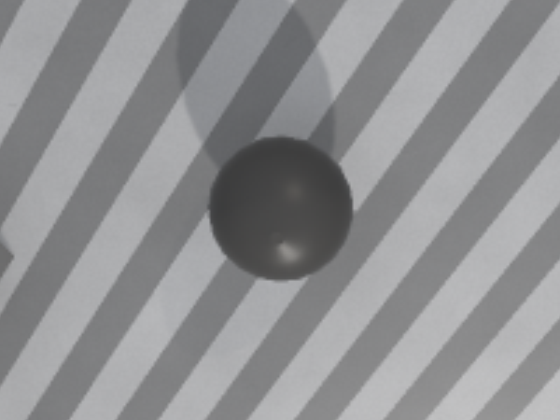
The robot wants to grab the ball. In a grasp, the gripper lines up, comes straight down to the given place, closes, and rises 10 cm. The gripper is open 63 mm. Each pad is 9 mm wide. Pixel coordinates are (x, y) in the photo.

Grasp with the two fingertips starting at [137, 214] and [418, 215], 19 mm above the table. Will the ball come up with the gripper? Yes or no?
Yes
